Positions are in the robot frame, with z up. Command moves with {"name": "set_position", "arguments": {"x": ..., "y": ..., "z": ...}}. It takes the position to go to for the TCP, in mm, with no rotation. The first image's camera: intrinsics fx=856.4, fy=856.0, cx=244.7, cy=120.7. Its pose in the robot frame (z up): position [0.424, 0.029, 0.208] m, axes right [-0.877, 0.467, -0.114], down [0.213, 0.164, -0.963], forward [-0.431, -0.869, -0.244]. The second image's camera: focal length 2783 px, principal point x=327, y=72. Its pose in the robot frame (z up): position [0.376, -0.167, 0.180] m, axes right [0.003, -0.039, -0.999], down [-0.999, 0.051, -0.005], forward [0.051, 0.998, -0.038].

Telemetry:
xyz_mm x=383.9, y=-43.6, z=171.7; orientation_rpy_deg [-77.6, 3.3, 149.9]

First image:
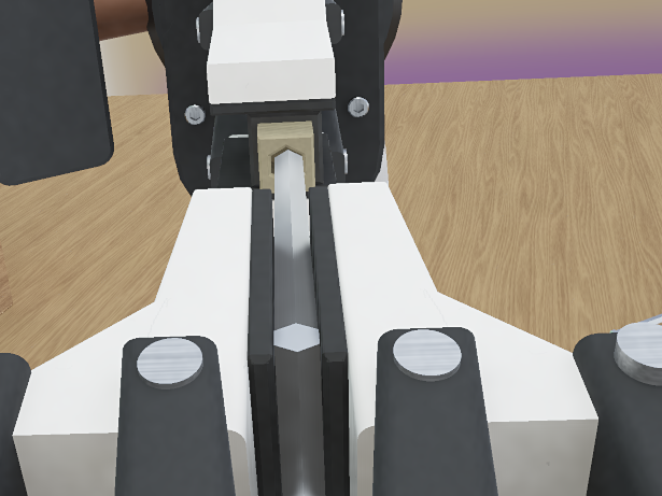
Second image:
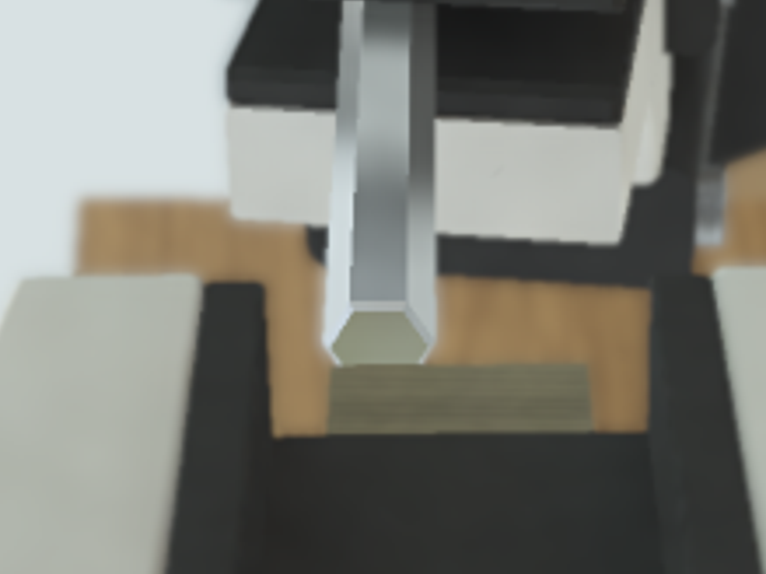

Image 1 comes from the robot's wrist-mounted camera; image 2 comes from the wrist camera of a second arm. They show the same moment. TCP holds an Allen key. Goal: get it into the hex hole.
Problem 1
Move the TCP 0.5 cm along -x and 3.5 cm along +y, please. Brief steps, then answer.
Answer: Now at x=383.9, y=-43.6, z=171.7
Move by x=-5.0, y=35.0, z=0.0
x: 383.9 - 5.0 = 378.9
y: -43.6 + 35.0 = -8.6
z: 171.7 + 0.0 = 171.7
Final answer: {"name": "set_position", "arguments": {"x": 378.9, "y": -8.6, "z": 171.7}}
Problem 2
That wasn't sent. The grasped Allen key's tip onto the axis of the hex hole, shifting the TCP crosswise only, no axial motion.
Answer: {"name": "set_position", "arguments": {"x": 384.2, "y": -44.0, "z": 168.8}}
